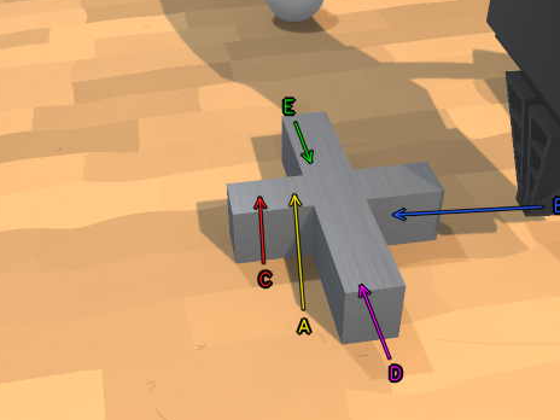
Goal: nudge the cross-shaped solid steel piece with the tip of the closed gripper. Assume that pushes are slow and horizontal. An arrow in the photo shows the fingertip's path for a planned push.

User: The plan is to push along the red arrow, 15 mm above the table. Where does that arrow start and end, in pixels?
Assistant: From (263, 262) to (259, 198)

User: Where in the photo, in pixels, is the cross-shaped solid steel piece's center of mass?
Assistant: (332, 212)

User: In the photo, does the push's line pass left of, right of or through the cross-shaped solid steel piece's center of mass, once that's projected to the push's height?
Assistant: Left of it

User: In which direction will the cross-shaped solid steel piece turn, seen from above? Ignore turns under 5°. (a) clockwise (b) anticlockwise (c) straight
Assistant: a
